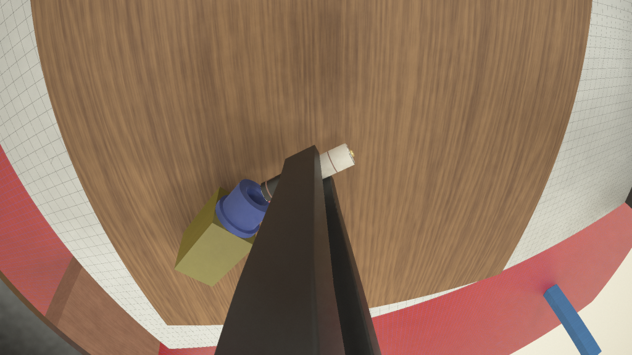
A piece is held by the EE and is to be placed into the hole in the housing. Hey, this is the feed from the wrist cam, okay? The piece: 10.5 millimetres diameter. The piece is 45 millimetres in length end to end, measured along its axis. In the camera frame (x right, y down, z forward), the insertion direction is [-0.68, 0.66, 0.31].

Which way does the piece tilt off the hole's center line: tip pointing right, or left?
Left

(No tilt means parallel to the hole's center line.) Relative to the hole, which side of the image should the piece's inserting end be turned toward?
Right

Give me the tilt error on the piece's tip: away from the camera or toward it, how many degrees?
Toward the camera, 5°

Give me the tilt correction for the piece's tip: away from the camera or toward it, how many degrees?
Away from the camera, 5°

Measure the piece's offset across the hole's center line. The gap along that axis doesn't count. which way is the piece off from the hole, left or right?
right

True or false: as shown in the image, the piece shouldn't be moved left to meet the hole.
False

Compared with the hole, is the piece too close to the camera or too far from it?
Too close

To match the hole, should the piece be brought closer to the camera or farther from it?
Farther

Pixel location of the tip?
[265, 193]

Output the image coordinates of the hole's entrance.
[257, 195]

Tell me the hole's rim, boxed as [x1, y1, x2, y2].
[248, 186, 265, 204]

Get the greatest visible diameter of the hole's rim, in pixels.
22 px

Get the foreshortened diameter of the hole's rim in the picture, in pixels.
11 px

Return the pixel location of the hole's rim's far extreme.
[260, 191]

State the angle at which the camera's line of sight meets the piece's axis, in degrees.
69°

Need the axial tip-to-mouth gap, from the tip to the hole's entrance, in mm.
5.5 mm

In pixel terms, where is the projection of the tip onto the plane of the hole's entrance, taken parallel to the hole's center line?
[259, 200]

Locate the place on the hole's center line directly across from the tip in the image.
[263, 188]
